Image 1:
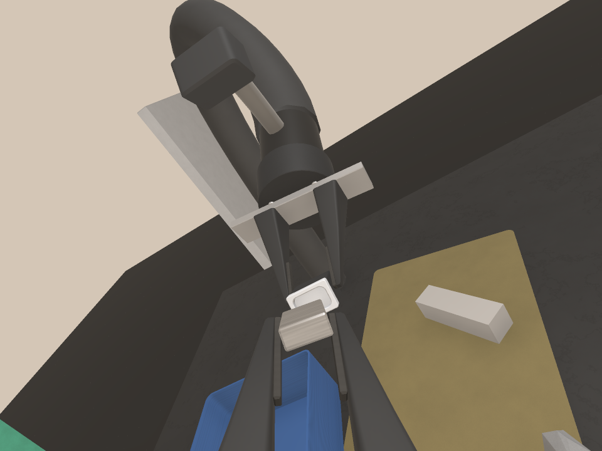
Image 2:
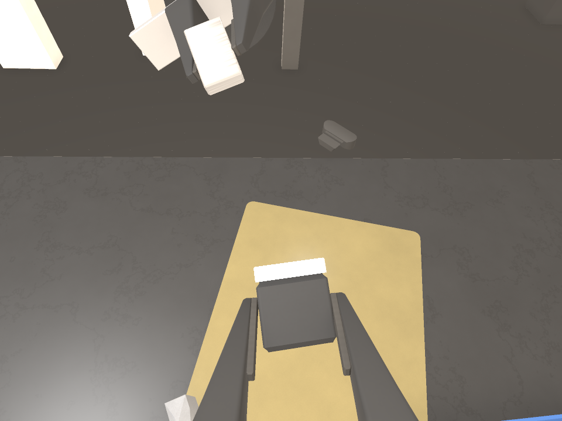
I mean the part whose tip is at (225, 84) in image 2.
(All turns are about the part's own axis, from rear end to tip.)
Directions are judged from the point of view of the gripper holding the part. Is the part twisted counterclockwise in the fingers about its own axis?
yes

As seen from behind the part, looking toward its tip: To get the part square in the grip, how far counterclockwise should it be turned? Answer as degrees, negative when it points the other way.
-16

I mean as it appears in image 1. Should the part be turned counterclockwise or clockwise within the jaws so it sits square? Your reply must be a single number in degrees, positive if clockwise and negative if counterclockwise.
16

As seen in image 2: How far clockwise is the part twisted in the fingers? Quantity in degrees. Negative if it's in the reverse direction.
16
